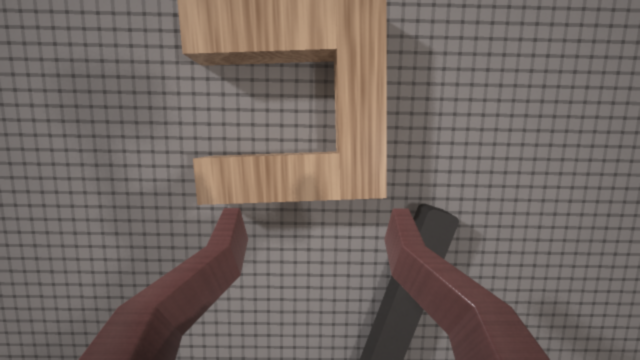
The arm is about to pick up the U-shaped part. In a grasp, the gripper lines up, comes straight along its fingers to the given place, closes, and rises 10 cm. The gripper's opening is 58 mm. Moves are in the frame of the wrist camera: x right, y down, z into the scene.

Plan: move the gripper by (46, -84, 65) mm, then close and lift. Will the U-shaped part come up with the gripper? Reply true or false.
false

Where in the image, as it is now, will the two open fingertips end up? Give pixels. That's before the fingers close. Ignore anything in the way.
(344, 74) and (435, 75)

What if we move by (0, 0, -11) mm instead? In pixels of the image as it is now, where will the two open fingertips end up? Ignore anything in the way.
(236, 229) and (395, 229)

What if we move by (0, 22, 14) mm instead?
(252, 268) and (380, 268)
